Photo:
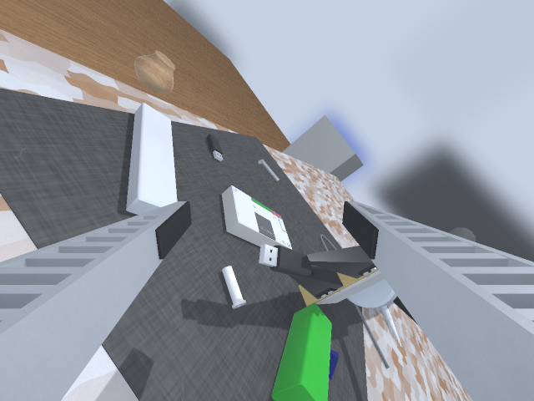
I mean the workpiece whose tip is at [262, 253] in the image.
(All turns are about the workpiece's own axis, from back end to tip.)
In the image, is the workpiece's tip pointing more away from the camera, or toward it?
Toward

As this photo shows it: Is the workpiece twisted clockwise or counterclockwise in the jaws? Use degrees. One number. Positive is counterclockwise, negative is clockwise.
-26
